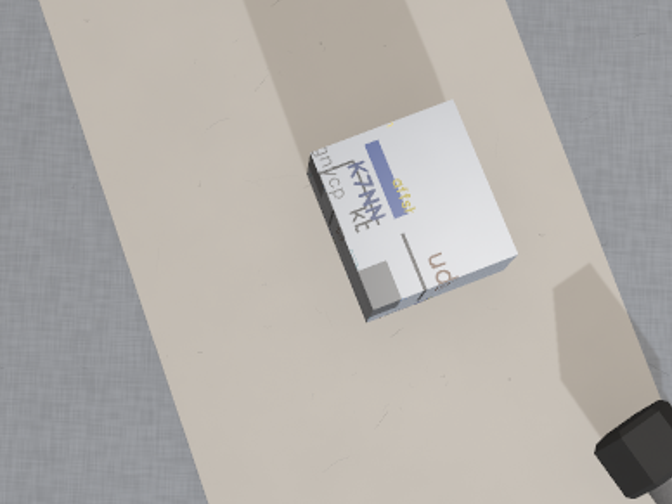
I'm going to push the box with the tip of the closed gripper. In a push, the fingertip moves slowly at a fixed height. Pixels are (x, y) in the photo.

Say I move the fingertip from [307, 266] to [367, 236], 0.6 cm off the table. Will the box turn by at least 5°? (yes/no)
no
